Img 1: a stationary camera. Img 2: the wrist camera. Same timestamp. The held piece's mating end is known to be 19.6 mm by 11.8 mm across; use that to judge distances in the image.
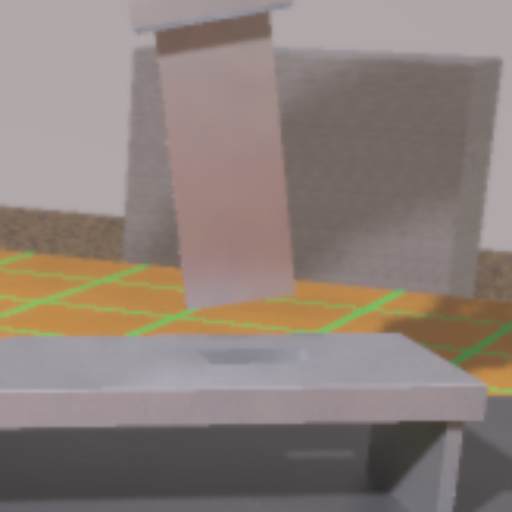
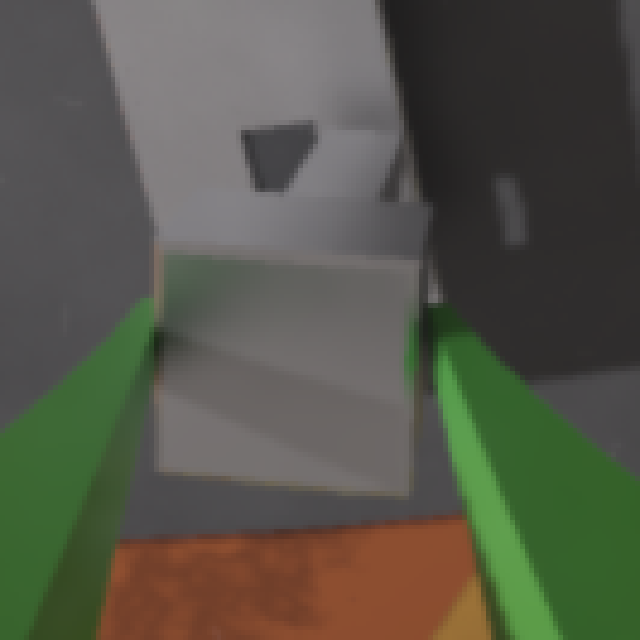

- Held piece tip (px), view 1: (239, 295)
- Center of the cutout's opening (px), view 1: (257, 356)
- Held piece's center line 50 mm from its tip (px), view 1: (209, 8)
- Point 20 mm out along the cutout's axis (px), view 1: (266, 242)
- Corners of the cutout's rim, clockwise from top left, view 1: (194, 349), (300, 348), (320, 362), (211, 364)
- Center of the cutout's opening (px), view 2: (289, 181)
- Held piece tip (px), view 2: (362, 192)
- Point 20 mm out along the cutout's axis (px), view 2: (270, 240)
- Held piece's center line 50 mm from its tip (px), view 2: (311, 306)
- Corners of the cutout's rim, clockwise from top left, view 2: (239, 131), (313, 120), (339, 231), (267, 240)
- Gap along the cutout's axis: 8.5 mm
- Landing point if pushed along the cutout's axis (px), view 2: (367, 168)
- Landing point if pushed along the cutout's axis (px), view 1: (235, 341)

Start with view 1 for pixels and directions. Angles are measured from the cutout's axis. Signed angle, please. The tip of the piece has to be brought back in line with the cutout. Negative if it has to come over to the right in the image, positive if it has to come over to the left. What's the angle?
10°

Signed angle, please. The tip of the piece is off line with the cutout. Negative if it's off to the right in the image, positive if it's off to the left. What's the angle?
-10°

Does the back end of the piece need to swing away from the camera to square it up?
Yes

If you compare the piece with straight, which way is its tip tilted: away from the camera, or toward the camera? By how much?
Away from the camera, 3 degrees

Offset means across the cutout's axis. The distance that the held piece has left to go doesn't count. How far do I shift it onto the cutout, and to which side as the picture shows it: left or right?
4.0 mm to the right

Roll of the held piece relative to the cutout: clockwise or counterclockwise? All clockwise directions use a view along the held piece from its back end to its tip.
Clockwise

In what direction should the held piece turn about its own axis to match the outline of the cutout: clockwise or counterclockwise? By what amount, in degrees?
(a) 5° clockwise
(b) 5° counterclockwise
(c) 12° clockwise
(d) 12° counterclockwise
d

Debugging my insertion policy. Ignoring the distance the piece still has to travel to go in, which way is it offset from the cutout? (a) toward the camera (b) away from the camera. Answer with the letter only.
b

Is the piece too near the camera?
No

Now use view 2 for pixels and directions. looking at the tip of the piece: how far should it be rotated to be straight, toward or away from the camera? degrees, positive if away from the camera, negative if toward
-10°

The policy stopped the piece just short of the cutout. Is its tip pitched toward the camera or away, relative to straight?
Its tip is pitched away from the camera.
